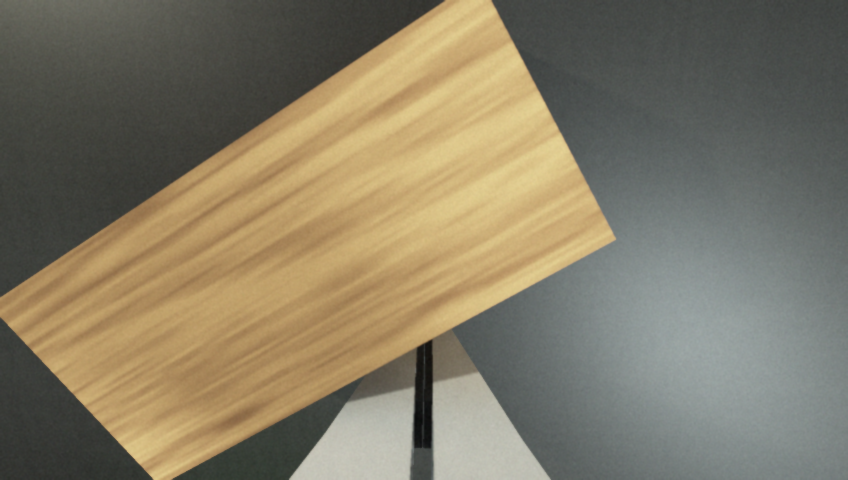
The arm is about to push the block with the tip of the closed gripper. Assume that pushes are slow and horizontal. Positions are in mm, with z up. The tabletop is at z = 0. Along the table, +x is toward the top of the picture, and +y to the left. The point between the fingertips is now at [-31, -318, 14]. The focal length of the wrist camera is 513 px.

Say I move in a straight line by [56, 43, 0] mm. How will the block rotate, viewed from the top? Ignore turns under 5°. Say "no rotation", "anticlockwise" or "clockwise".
clockwise

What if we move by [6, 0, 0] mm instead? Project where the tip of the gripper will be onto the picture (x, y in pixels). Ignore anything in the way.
[424, 327]

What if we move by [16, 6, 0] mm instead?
[403, 296]
